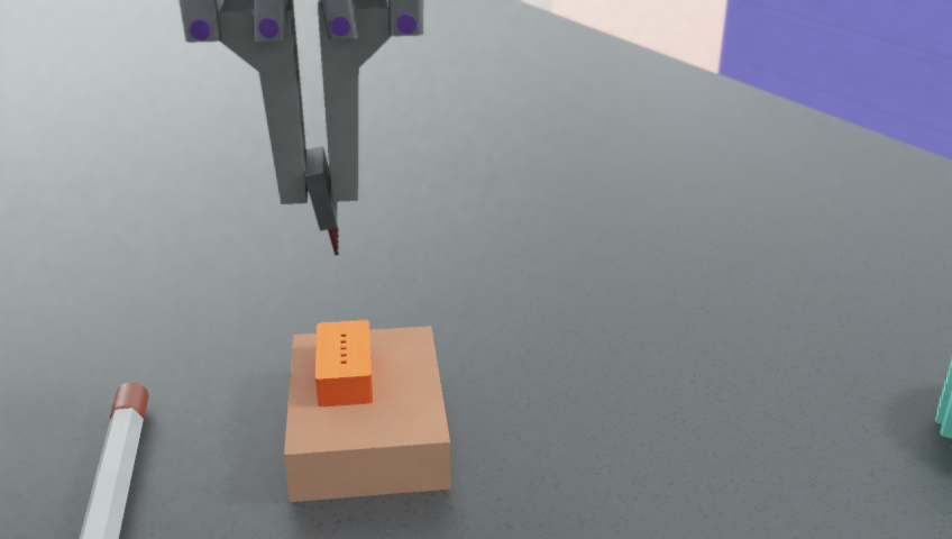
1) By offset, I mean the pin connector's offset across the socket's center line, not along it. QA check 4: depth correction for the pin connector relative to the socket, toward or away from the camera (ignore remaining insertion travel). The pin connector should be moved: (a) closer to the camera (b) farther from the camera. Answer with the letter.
b
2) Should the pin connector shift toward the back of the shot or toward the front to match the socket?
Toward the back
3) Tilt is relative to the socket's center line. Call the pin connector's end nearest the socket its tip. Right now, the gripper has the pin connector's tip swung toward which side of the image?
Right
